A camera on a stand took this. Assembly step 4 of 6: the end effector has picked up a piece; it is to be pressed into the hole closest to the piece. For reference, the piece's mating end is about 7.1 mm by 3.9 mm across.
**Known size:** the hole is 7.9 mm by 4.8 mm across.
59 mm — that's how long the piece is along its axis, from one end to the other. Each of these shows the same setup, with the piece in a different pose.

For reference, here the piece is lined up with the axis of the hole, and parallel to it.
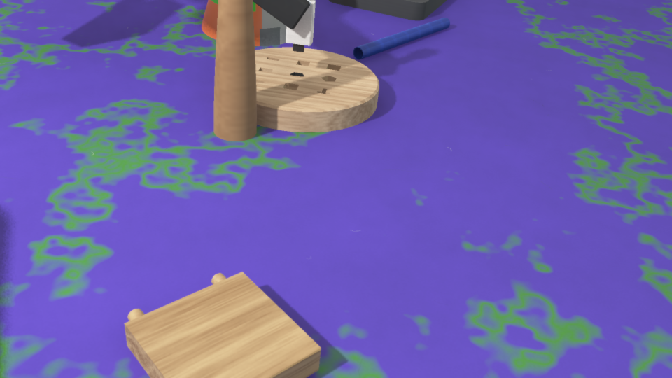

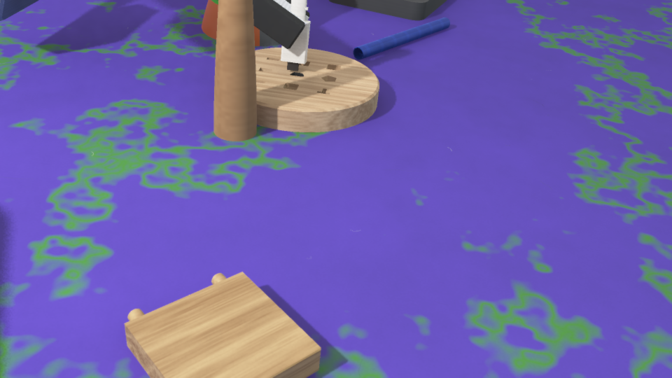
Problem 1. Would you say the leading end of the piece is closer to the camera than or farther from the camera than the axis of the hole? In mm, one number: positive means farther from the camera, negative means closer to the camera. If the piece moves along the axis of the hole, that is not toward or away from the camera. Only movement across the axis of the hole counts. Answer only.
+3.5
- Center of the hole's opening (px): (297, 74)
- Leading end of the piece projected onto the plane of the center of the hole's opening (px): (292, 71)

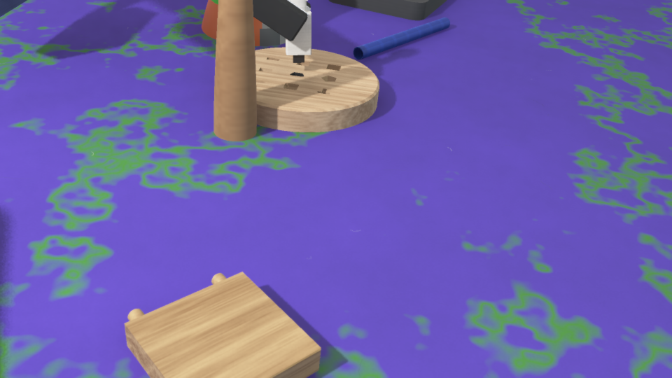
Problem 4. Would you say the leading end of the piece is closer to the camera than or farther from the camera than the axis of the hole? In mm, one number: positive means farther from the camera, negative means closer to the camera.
+2.4
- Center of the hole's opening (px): (297, 74)
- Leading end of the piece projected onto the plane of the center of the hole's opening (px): (297, 72)
